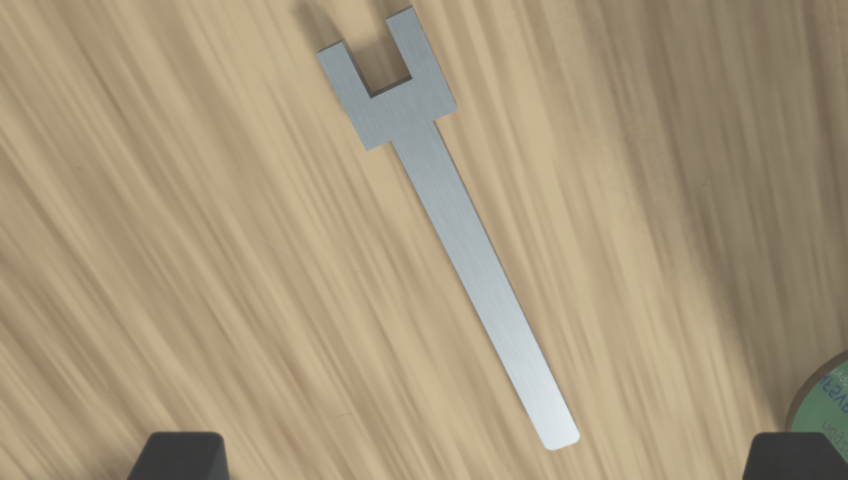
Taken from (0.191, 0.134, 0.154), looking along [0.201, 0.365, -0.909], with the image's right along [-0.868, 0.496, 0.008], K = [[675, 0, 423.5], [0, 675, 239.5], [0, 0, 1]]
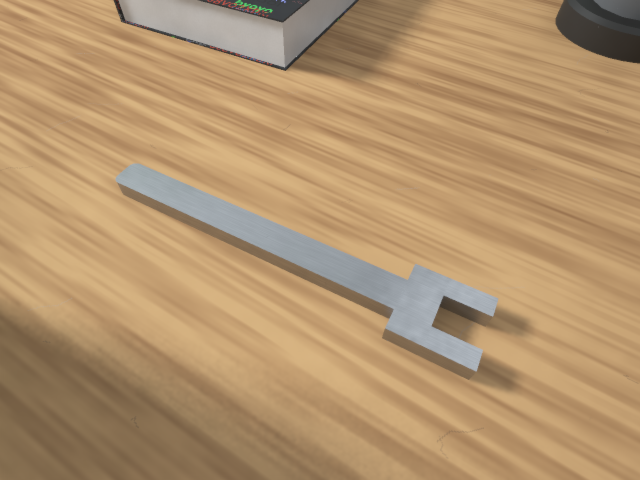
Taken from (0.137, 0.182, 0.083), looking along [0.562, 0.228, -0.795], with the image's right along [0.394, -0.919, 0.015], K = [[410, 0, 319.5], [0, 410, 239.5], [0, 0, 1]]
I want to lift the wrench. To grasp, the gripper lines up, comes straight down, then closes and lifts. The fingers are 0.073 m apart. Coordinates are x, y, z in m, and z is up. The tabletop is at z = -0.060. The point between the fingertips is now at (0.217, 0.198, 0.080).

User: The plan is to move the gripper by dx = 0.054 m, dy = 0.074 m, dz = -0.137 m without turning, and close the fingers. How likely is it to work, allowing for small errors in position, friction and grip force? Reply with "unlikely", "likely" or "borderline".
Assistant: unlikely

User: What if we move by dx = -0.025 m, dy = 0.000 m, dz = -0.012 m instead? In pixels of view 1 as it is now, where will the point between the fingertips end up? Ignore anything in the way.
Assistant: (629, 332)
